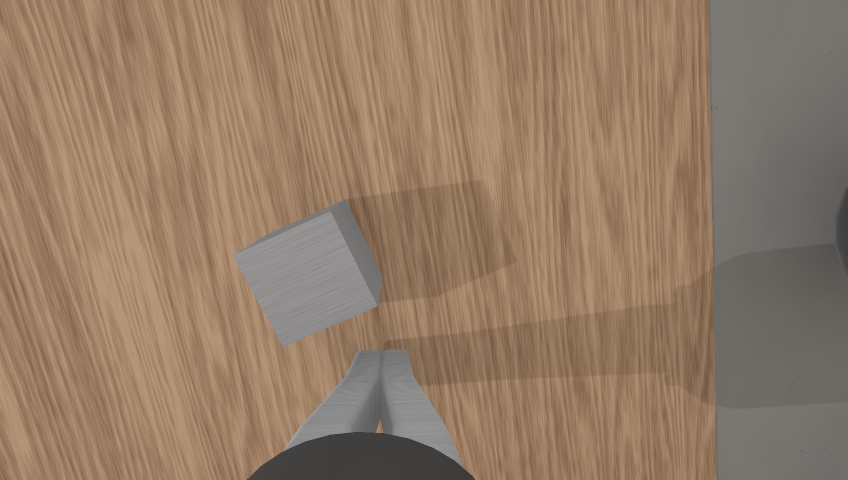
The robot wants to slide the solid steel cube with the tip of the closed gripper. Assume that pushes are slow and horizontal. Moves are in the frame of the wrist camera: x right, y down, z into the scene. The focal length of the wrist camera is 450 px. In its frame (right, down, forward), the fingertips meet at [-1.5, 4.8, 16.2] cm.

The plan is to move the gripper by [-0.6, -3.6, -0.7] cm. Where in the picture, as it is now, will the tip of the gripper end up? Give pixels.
[362, 276]

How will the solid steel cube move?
It slides, and turns counterclockwise by about 10° (seen from above).
